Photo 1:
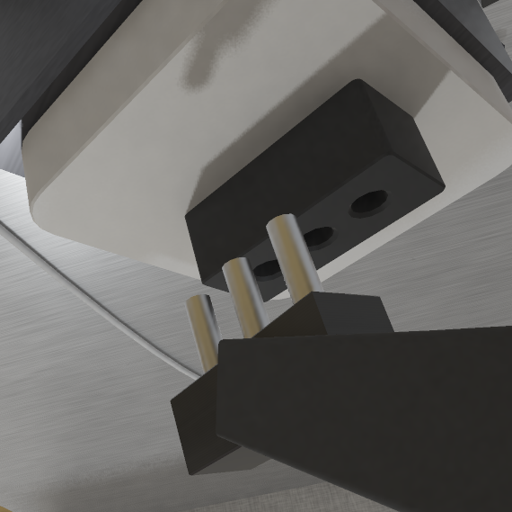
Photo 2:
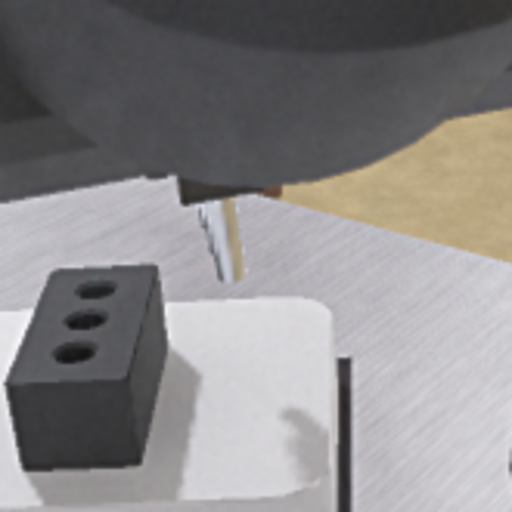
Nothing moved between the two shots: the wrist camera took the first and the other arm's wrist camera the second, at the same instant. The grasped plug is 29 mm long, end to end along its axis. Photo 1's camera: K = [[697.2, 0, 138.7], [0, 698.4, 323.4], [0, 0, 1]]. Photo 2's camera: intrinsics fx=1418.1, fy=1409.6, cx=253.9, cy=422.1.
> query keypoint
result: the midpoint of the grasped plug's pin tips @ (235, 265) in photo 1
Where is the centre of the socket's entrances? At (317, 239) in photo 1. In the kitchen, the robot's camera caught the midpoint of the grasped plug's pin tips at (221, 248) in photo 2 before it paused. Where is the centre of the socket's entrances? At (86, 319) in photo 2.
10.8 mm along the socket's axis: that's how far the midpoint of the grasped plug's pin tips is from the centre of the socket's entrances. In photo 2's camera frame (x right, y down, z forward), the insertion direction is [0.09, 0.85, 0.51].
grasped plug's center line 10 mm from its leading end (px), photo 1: (253, 318)
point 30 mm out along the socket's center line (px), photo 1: (369, 383)
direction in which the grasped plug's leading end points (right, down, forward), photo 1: [-0.22, -0.88, 0.41]
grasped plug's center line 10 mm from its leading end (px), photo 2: (213, 194)
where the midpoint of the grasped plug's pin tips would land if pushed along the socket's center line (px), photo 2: (227, 305)
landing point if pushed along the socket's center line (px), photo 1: (220, 212)
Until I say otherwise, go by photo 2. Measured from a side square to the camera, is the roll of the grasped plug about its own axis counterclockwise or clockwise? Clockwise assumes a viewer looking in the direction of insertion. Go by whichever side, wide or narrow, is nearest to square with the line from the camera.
counterclockwise
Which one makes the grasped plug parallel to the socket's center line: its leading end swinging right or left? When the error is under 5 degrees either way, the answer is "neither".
neither
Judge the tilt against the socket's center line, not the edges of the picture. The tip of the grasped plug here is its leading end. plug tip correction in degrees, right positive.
-3
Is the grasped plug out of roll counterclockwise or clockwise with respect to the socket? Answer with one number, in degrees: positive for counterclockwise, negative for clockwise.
12
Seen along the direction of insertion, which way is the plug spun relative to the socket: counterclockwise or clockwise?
It's spun counterclockwise.
